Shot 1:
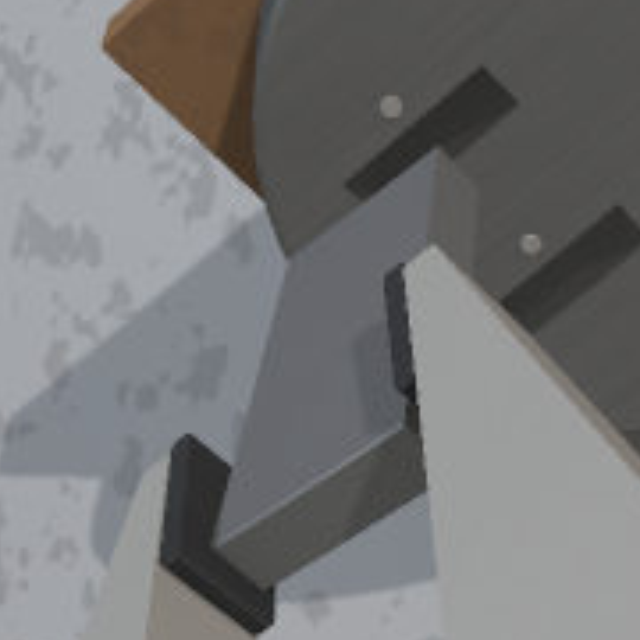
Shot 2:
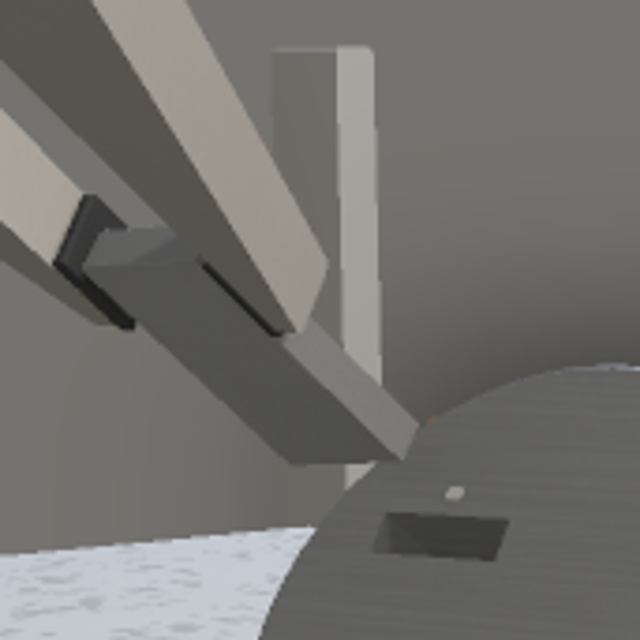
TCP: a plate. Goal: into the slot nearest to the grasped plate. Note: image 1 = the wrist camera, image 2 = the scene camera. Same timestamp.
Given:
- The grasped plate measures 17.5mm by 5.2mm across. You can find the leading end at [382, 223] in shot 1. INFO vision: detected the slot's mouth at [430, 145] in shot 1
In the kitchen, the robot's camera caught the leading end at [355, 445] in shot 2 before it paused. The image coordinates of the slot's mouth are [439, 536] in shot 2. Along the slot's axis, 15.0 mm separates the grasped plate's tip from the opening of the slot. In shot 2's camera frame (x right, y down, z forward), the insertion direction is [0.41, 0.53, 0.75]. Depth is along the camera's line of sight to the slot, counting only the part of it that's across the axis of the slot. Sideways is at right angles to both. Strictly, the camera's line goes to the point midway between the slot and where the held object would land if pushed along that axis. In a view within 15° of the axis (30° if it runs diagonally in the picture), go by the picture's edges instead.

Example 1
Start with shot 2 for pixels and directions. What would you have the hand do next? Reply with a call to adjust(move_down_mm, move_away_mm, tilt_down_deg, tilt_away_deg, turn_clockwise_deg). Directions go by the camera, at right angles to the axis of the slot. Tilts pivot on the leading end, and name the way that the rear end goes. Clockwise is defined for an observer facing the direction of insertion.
adjust(0.5, -5.4, -1, -8, 0)
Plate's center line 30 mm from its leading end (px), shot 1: [345, 431]
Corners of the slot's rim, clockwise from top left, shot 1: [342, 184], [481, 65], [520, 104], [381, 221]
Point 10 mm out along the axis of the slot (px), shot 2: [397, 494]
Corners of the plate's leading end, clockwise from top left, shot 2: [308, 429], [420, 425], [403, 463], [291, 466]
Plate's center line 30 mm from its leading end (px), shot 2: [196, 293]
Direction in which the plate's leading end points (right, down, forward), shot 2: [0.50, 0.58, 0.65]
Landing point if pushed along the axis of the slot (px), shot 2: [419, 509]
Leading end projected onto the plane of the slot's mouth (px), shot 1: [373, 150]
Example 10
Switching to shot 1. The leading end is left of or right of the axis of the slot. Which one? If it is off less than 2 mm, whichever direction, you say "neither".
Left
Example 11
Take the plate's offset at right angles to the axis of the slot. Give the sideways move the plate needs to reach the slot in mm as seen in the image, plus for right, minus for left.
+5 mm
